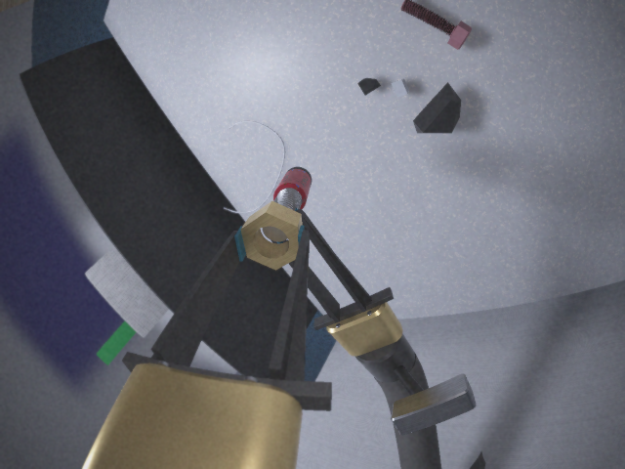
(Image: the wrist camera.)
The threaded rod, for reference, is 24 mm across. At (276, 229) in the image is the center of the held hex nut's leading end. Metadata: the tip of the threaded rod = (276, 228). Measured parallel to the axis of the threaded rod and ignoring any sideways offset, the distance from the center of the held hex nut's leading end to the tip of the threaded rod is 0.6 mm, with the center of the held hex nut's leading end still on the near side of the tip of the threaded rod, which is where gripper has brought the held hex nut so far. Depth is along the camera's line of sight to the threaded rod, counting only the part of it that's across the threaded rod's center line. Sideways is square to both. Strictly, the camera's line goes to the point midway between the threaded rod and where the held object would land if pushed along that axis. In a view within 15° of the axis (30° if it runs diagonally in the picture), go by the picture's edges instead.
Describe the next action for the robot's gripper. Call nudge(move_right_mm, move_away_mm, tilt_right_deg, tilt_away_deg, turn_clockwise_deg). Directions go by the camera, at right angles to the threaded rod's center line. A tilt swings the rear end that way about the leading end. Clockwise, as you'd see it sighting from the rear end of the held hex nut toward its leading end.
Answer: nudge(0.0, 0.2, 0, 0, 0)

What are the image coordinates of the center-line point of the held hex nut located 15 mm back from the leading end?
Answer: (272, 239)

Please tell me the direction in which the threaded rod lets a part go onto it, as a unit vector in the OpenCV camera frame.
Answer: [0.08, -0.47, 0.88]

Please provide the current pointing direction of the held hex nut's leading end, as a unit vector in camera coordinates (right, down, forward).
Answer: [0.08, -0.47, 0.88]

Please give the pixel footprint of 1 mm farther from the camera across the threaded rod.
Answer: 1.2

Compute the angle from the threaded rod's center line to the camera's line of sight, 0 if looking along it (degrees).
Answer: 30

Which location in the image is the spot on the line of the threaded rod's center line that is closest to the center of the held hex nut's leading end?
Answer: (276, 229)

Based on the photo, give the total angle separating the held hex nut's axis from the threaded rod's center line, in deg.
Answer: 0
